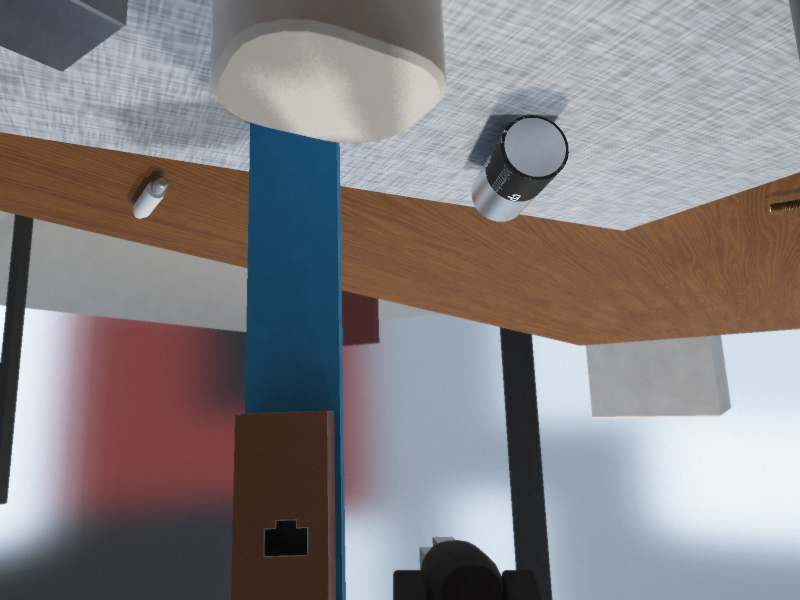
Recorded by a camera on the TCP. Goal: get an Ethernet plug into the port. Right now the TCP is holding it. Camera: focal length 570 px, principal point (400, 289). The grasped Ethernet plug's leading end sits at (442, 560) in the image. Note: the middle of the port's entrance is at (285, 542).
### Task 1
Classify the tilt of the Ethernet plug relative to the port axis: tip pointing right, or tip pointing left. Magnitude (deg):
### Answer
Left, 6°
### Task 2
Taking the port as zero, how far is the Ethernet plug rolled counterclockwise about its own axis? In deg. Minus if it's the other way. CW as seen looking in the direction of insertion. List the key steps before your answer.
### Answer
Across its tip, its midline runs from (419, 561) to (466, 560)
Matched to the port, that would run from (419, 562) to (465, 559)
So it's rolled about 2° clockwise
So: -2
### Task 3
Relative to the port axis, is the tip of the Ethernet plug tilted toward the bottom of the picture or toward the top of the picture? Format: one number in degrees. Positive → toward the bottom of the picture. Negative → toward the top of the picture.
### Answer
+3
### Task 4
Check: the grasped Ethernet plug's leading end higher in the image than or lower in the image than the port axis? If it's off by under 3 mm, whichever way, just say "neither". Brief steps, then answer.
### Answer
Tip at (442, 560), port at (285, 542)
Gap along the axis ≈ 24.9 mm
Pushed straight in, it lands at (437, 536)
Its miss has a component of 5.5 px toward the top of the picture
Scale that way ≈ 3.67 px/mm
Offset = 5.5 / 3.67 = 1.5 mm
So: neither
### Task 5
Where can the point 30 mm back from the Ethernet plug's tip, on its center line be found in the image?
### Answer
(469, 594)
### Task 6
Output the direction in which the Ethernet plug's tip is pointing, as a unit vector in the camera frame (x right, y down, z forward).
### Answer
[-0.10, 0.24, 0.97]
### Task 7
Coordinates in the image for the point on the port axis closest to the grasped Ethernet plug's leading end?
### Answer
(265, 566)
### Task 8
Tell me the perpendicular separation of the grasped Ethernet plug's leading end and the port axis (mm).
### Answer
43.8 mm
